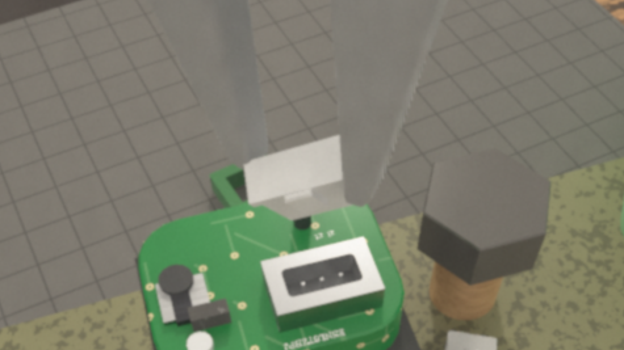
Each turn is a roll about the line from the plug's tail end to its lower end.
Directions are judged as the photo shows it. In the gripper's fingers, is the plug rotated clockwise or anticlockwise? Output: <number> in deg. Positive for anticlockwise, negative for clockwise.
+29.7
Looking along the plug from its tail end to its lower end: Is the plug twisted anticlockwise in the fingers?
Yes
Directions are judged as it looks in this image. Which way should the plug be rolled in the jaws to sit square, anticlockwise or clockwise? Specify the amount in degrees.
29.7° clockwise
